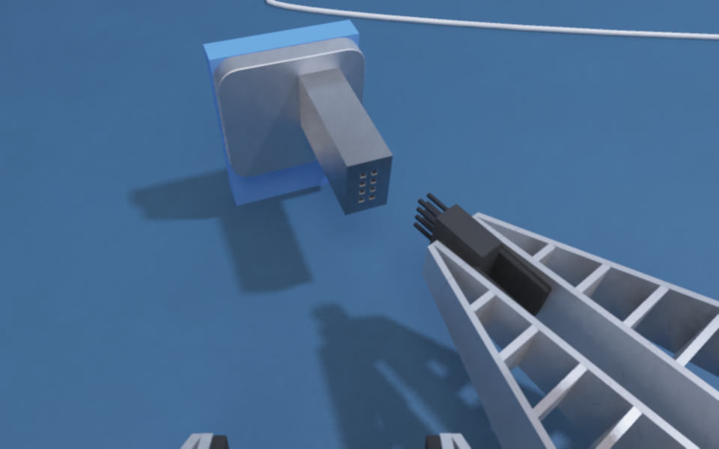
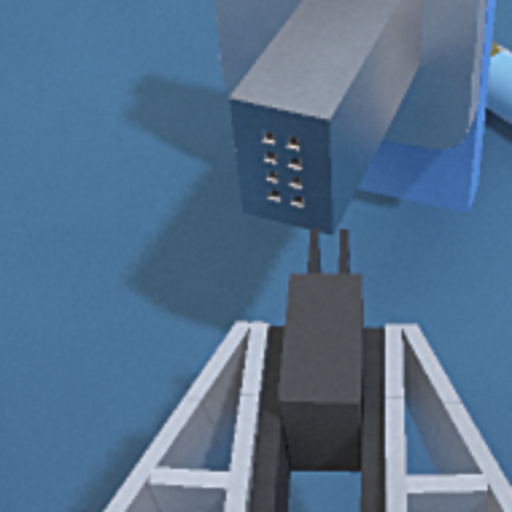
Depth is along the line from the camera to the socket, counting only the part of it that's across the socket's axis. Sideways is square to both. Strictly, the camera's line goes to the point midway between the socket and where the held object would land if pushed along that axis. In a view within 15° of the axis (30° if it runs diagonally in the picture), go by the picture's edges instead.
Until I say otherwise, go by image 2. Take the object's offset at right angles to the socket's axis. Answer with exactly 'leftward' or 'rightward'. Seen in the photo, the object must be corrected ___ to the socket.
leftward
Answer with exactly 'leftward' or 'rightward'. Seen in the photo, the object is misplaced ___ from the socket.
rightward
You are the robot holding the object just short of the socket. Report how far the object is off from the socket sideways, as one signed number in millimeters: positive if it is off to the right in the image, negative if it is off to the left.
+11.1 mm
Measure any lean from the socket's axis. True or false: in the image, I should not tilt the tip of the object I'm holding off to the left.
True
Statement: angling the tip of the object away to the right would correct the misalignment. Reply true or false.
true
